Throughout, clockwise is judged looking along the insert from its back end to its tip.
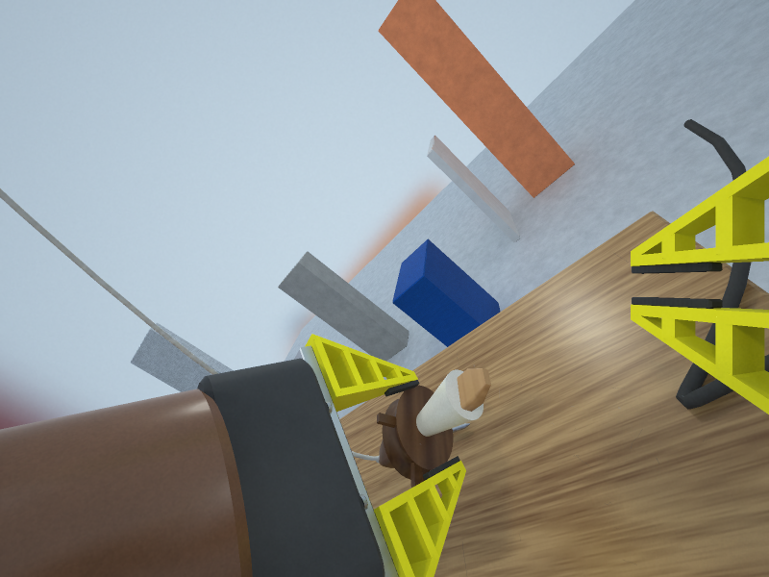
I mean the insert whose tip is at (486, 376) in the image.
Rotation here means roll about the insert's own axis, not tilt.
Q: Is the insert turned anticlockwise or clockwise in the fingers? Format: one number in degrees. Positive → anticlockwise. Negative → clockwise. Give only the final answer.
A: 31
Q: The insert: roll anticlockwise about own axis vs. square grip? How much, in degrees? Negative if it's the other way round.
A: 31
